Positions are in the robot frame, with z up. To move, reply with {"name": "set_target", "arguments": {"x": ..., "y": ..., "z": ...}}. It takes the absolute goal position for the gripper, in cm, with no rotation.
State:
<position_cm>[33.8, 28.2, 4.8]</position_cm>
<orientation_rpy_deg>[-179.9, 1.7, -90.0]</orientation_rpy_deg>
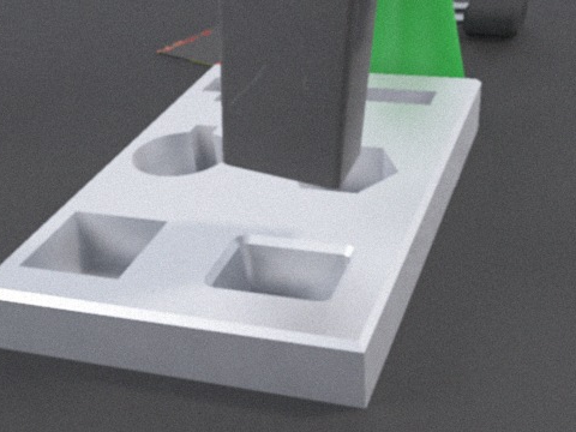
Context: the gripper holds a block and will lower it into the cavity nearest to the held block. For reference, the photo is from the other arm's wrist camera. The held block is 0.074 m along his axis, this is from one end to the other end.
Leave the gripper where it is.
{"name": "set_target", "arguments": {"x": 33.8, "y": 28.2, "z": 4.8}}
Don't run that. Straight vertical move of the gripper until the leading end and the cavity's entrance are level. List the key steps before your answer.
Now at [33.8, 28.2, 4.8]
Move by [0.0, 0.0, -2.5]
x: 33.8 + 0.0 = 33.8
y: 28.2 + 0.0 = 28.2
z: 4.8 - 2.5 = 2.3
Final answer: {"name": "set_target", "arguments": {"x": 33.8, "y": 28.2, "z": 2.3}}
